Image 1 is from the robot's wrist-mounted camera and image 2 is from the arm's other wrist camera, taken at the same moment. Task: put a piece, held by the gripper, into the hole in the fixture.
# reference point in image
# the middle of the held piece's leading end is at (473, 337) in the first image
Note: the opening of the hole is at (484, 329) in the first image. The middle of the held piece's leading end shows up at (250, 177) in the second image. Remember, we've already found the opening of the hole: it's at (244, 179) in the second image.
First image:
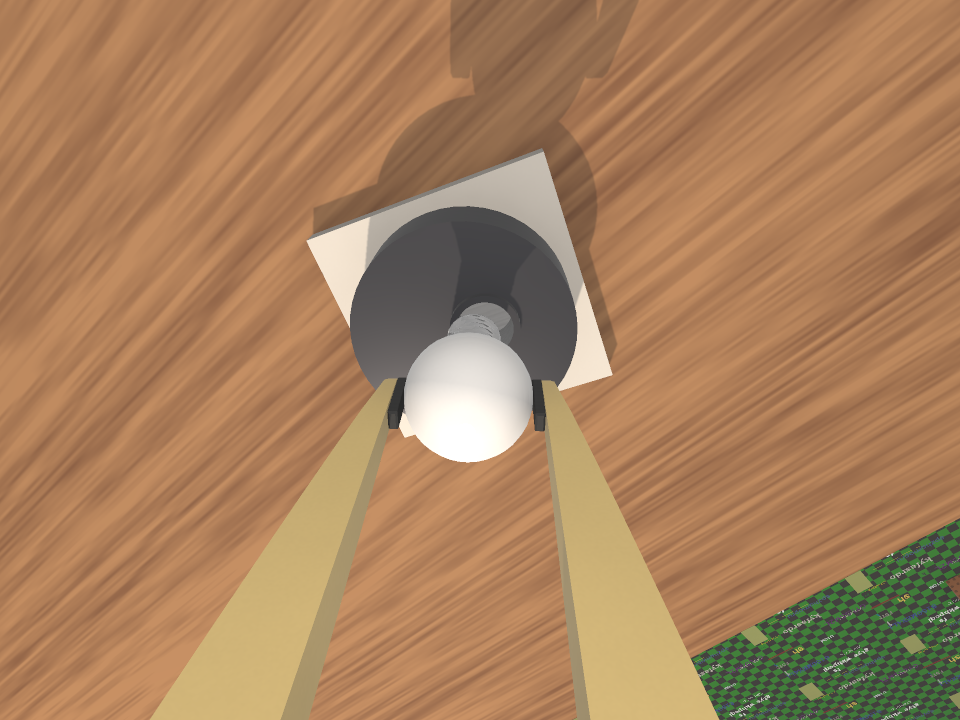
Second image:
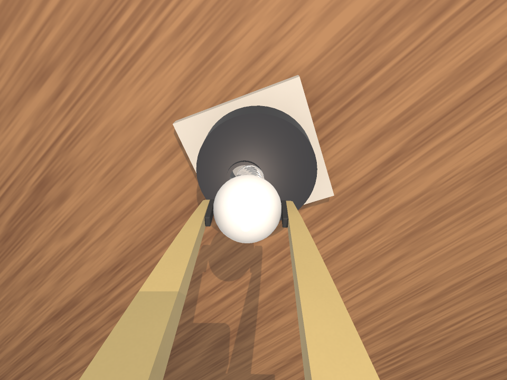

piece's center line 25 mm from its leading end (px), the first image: (470, 375)
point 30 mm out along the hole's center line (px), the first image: (482, 373)
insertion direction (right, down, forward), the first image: [0.03, -0.44, 0.90]
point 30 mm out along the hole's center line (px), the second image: (241, 203)
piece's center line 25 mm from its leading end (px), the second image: (248, 197)
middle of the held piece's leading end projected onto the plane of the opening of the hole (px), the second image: (250, 176)
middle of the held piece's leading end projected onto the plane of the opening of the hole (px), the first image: (474, 335)
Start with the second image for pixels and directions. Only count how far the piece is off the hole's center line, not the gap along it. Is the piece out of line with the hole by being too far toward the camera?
Yes
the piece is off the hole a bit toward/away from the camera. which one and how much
toward, 2.3 mm
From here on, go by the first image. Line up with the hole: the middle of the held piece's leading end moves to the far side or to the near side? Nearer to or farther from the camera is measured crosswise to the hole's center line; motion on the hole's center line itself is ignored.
near side
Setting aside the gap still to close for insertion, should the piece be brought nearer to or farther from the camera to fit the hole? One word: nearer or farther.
nearer
